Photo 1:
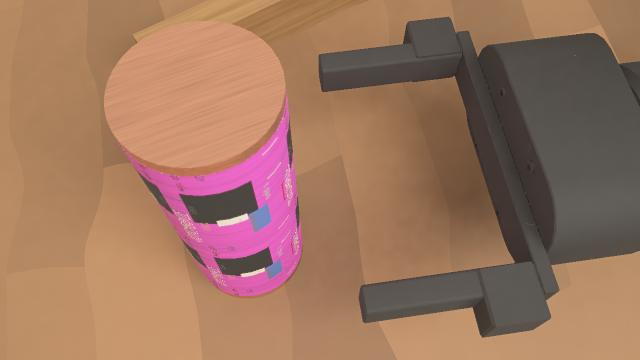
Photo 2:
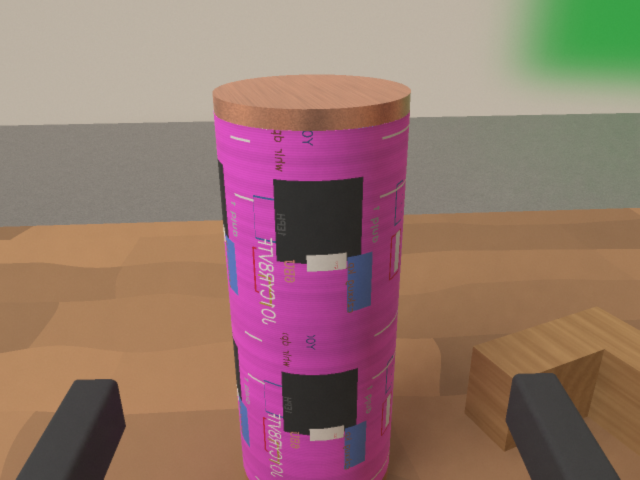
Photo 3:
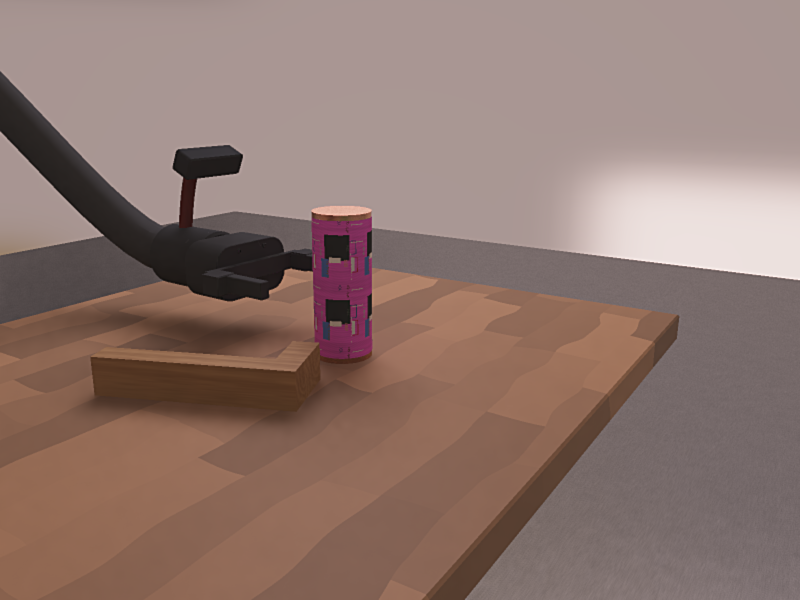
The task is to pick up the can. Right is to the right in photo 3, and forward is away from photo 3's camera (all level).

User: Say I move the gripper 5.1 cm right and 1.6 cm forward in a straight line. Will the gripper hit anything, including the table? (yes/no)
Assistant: yes
